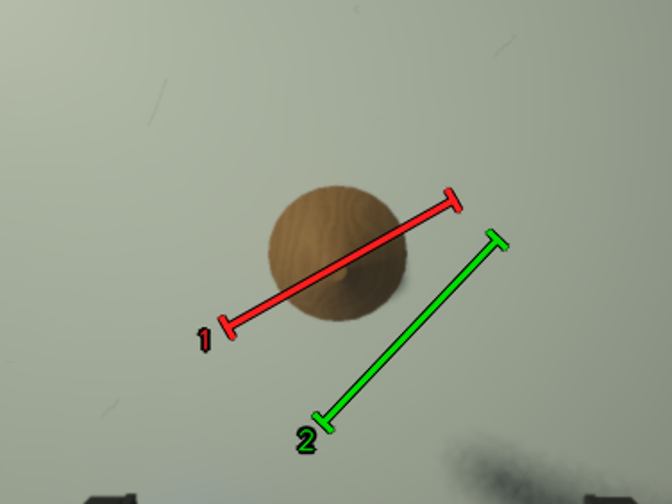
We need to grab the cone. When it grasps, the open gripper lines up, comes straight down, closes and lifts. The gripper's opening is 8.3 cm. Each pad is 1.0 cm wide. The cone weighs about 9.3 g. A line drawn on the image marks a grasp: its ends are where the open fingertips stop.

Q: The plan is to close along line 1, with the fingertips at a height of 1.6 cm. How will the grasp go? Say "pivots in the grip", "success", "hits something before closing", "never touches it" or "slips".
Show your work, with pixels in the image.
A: Open fingertips: (227, 327) and (453, 200)
Way in: clear.
The fingers overlap it by 0.7 cm from their tips.
They meet a corner or a slope.
That's too steep for friction to hold.
Answer: slips
